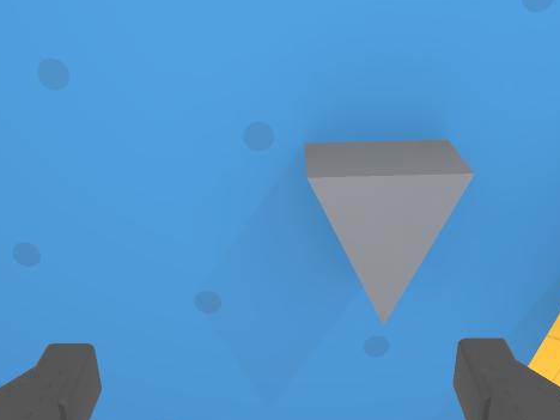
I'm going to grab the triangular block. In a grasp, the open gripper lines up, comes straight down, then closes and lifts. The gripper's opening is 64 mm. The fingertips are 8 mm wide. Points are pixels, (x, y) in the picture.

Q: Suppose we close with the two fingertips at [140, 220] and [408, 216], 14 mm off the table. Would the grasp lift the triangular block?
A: No.
